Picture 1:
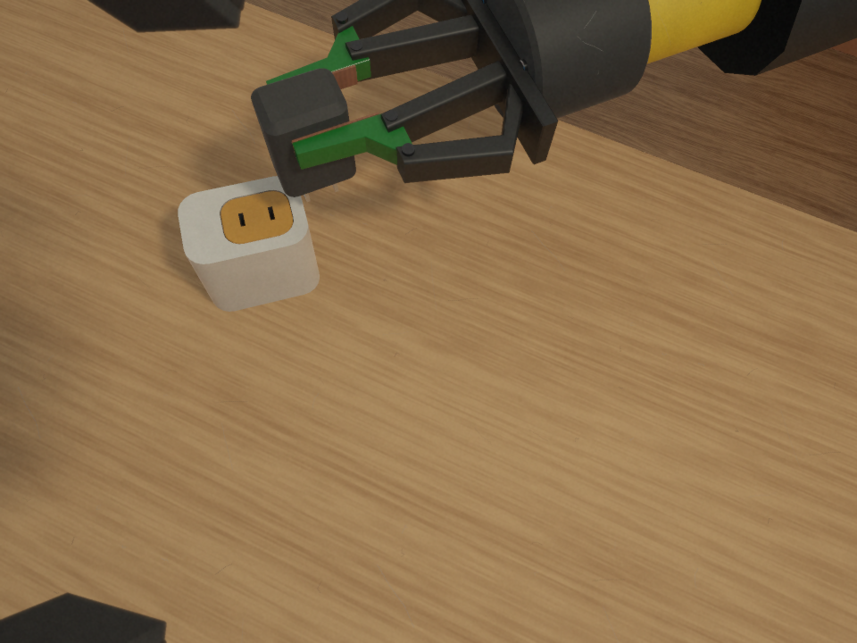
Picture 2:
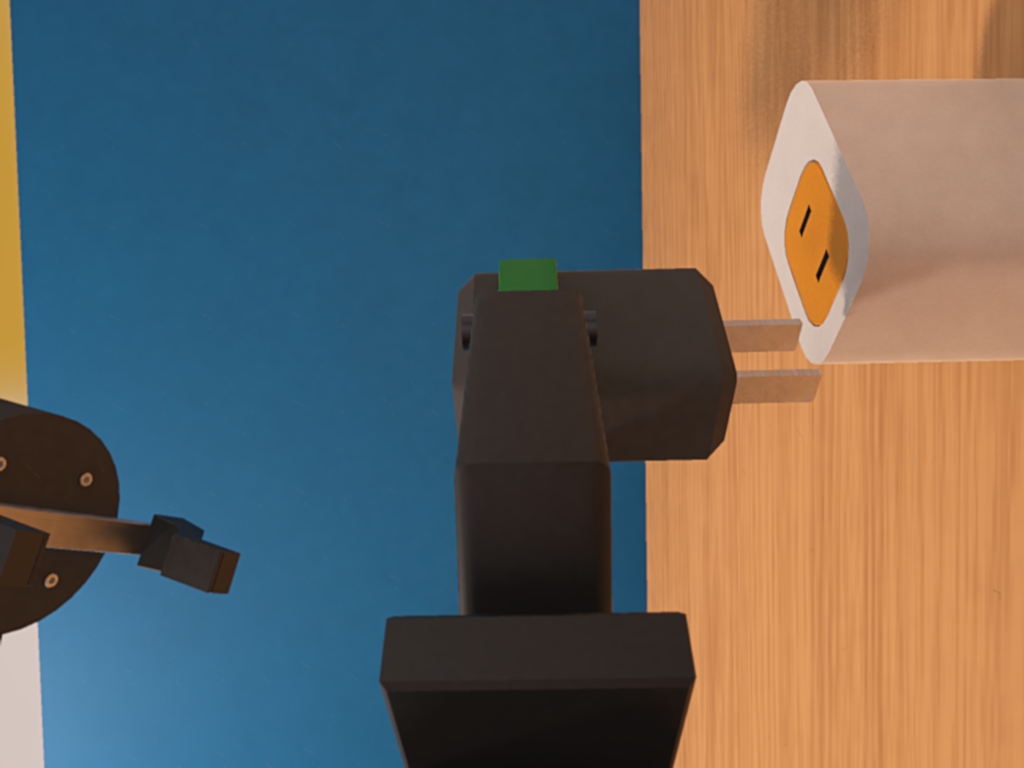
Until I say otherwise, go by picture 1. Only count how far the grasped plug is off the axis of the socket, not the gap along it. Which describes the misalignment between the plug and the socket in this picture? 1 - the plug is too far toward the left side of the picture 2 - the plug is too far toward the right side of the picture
2
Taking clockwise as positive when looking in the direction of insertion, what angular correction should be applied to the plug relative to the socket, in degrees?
7°
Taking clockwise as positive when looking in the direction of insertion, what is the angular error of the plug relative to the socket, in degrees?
-7°
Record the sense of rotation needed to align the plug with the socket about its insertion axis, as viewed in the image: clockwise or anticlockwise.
clockwise
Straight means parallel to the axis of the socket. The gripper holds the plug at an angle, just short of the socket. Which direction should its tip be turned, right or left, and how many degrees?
Left, 2 degrees
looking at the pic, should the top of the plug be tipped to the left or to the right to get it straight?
right
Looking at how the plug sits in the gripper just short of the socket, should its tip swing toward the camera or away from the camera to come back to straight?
Its tip should swing 2° toward the camera.
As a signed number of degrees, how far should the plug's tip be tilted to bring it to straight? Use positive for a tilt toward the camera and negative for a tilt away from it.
+2°
